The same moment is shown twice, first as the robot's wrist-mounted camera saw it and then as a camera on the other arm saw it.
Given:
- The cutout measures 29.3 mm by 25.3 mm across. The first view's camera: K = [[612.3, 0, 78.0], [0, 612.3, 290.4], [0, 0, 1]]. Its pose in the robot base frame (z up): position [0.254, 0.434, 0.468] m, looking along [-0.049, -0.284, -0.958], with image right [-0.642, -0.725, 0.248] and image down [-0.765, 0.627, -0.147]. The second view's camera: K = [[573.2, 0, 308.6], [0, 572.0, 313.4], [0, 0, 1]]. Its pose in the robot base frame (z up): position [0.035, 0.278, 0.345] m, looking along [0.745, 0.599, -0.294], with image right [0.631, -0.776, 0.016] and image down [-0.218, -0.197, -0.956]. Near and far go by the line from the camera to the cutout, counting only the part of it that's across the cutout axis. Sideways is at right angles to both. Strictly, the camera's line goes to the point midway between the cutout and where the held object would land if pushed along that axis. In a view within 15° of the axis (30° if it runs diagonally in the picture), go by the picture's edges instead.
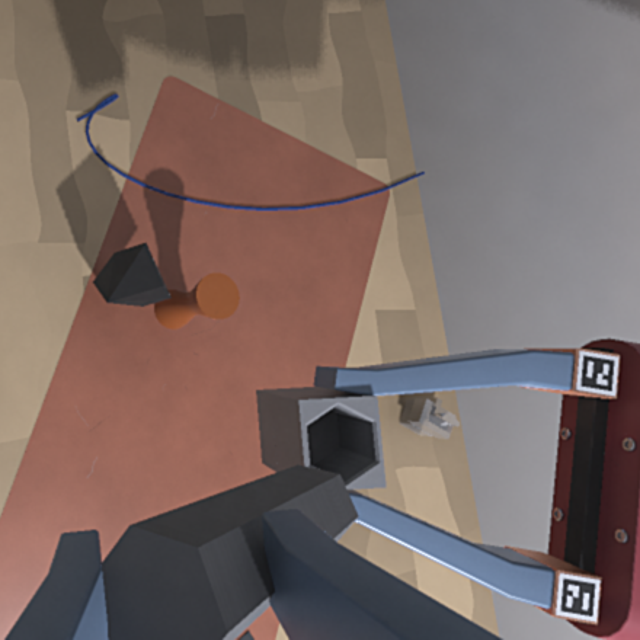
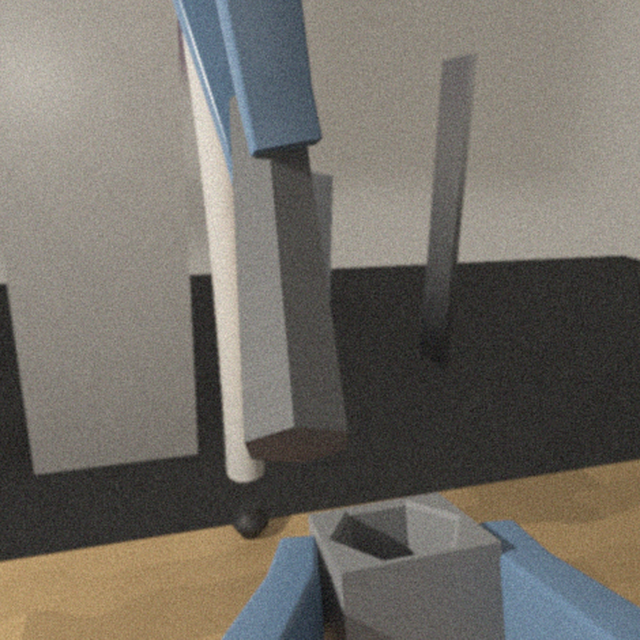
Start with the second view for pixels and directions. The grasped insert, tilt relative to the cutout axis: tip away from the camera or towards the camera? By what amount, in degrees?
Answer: towards, 34 degrees
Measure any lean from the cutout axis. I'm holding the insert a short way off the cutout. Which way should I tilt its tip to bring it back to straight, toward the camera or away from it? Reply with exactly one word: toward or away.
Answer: away
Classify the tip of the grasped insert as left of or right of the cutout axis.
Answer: left
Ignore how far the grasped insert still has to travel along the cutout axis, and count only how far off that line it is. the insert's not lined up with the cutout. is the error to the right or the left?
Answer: to the left
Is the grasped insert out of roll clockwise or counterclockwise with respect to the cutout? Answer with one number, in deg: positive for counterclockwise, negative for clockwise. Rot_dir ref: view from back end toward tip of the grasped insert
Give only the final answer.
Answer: 19
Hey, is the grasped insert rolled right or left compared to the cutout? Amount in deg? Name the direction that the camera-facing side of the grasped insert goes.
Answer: right, 19 degrees
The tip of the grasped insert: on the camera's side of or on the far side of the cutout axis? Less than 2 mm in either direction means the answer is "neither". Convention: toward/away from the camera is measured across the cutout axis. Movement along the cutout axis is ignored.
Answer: far side
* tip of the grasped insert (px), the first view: (314, 505)
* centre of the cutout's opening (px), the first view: (342, 443)
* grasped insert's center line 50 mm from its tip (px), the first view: (272, 531)
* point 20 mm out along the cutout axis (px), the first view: (366, 452)
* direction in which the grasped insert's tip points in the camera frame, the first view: [0.56, 0.14, 0.82]
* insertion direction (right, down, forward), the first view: [0.01, 0.09, 1.00]
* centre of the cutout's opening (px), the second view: (396, 527)
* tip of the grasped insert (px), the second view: (297, 446)
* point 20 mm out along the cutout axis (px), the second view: (389, 440)
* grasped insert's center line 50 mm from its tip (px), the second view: (282, 281)
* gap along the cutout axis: 16.4 mm
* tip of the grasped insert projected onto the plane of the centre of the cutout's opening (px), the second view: (303, 510)
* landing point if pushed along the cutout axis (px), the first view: (298, 494)
